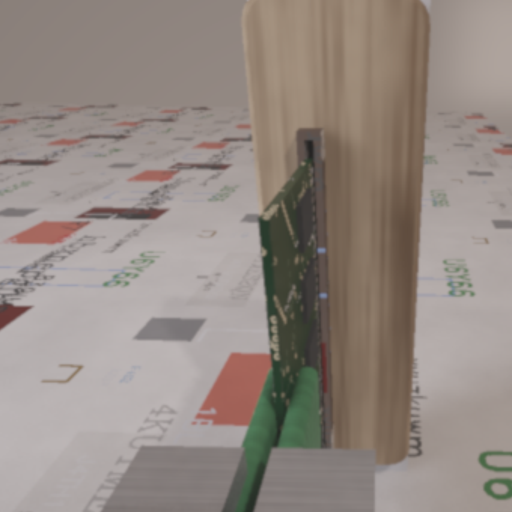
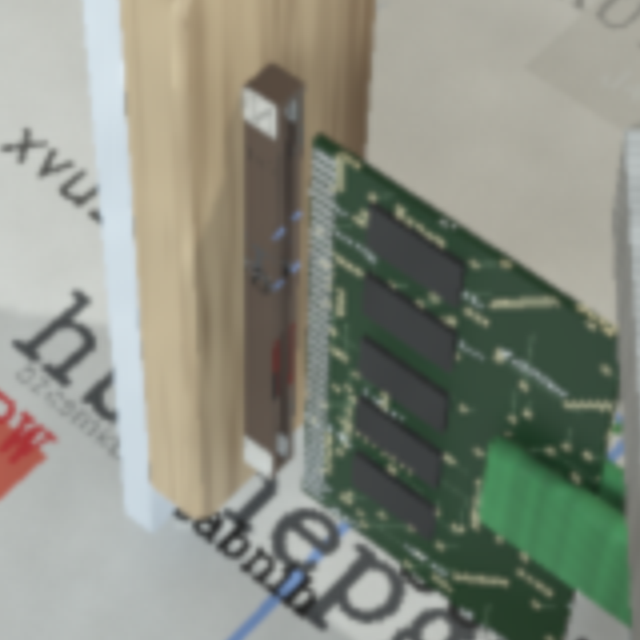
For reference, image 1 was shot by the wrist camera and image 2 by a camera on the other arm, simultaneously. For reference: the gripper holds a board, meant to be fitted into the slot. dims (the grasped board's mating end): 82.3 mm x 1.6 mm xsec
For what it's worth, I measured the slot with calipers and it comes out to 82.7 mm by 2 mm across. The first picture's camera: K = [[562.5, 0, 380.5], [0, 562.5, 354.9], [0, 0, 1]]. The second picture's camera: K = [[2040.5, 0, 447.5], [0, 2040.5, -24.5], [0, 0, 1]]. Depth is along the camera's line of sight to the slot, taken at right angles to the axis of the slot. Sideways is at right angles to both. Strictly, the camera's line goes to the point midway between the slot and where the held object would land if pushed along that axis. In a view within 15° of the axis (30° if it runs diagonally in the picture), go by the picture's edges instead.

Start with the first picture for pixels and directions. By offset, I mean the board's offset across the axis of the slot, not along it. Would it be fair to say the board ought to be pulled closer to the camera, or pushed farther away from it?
pulled
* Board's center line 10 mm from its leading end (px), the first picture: [311, 356]
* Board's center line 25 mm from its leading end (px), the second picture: [454, 432]
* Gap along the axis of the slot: 0.40 cm
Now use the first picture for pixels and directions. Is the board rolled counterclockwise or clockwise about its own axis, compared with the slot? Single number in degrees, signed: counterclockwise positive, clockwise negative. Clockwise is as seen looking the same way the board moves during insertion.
0
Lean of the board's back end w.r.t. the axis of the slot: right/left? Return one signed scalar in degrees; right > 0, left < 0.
0
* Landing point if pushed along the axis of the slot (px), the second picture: [287, 313]
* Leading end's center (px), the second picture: [309, 329]
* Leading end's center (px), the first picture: [316, 336]
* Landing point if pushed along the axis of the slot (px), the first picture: [318, 329]
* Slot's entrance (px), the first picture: [316, 318]
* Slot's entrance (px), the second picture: [286, 302]
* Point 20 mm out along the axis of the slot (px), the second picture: [401, 383]
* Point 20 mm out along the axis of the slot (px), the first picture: [306, 358]
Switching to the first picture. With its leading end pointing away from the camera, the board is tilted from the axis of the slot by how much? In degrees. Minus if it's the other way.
0
